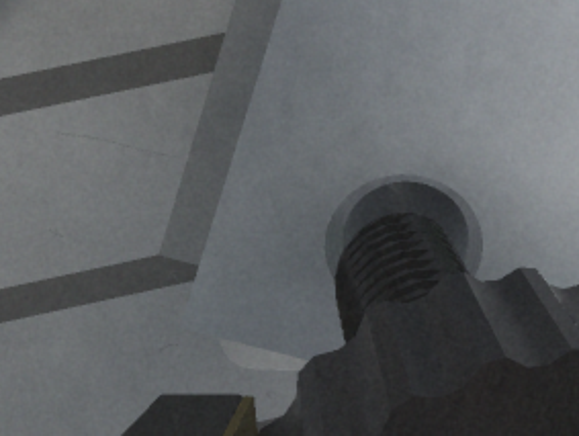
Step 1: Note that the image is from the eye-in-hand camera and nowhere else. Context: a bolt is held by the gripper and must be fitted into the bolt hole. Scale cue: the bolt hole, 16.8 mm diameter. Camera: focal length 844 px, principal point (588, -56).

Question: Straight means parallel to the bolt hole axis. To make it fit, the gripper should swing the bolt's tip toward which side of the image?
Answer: Right
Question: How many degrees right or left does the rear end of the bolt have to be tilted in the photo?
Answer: 15.5° left.
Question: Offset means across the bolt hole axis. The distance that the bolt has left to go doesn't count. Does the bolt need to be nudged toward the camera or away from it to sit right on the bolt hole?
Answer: Toward it
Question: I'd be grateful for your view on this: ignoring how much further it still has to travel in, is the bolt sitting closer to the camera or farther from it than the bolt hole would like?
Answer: farther
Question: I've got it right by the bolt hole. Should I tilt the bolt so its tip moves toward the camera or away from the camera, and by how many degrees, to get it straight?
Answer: Tip toward the camera, 8.9°
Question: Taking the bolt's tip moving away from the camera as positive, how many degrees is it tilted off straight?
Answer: 8.9°
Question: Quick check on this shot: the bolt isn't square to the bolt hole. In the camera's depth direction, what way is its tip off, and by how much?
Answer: Away from the camera, 8.9°
